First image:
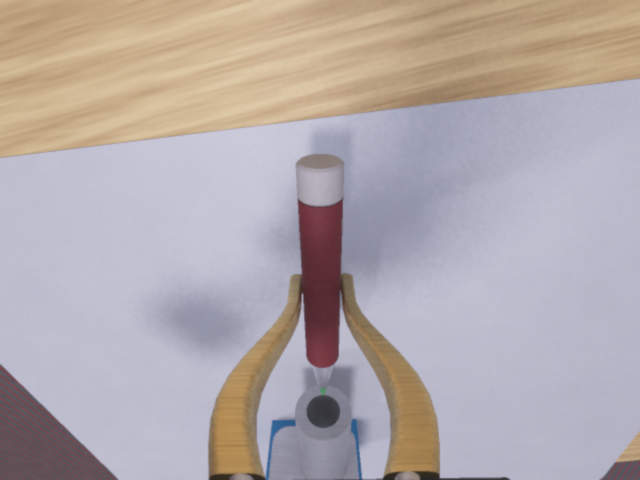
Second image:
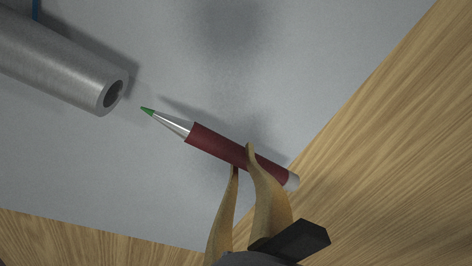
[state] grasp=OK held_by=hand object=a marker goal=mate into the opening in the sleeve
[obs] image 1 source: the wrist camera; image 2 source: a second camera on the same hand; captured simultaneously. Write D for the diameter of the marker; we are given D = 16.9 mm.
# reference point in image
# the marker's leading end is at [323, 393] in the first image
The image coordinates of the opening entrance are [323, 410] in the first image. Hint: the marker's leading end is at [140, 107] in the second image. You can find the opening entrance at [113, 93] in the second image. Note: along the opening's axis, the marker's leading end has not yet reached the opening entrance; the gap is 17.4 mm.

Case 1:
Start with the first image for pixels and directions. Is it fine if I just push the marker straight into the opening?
Yes. It's lined up and straight, so push it straight in.
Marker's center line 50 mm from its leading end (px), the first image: [322, 334]
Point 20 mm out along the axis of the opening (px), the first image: [323, 391]
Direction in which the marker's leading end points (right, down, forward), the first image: [0.01, 0.84, 0.55]
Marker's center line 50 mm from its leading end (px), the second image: [207, 140]
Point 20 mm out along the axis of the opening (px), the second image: [144, 109]
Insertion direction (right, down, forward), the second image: [-0.84, -0.46, -0.30]
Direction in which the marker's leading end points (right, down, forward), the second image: [-0.84, -0.46, -0.30]
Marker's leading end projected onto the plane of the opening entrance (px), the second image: [113, 93]
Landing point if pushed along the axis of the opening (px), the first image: [323, 410]
